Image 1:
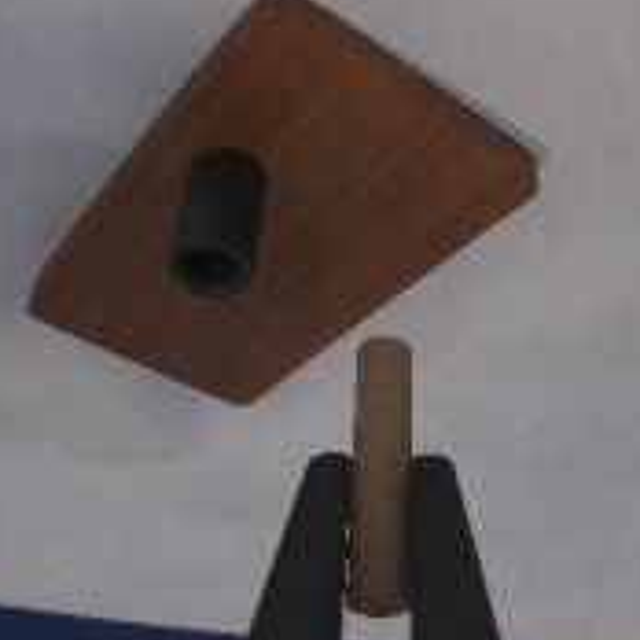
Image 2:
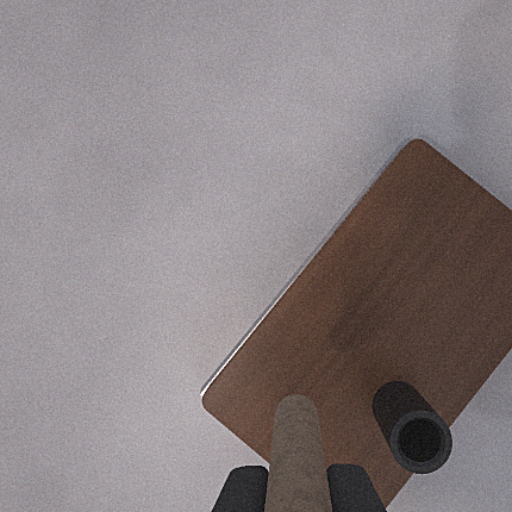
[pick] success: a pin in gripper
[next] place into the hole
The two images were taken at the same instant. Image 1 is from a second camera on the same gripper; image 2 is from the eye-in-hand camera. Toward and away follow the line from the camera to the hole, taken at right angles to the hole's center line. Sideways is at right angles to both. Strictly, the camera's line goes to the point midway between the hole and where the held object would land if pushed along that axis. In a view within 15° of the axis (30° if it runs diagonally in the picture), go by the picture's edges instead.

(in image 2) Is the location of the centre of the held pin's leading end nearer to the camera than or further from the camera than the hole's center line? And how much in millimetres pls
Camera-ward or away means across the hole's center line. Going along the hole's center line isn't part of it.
nearer, 19.2 mm
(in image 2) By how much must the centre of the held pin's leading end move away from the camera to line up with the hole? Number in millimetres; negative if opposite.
+19.2
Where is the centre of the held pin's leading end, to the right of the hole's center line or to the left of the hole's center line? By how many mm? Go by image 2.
left, 23.7 mm
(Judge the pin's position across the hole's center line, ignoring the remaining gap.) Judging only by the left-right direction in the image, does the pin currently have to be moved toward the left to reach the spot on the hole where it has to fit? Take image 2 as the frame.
No
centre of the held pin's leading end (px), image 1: (384, 352)
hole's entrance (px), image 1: (209, 270)
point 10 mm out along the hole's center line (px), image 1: (201, 319)
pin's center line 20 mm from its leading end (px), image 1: (381, 459)
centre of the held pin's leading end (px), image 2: (296, 416)
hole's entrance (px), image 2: (421, 442)
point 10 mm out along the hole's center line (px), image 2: (436, 464)
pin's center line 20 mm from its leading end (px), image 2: (297, 464)
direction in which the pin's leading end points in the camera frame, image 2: [0.00, 0.05, 1.00]
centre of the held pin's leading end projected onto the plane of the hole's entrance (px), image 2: (296, 400)
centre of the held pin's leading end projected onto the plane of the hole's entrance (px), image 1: (386, 308)
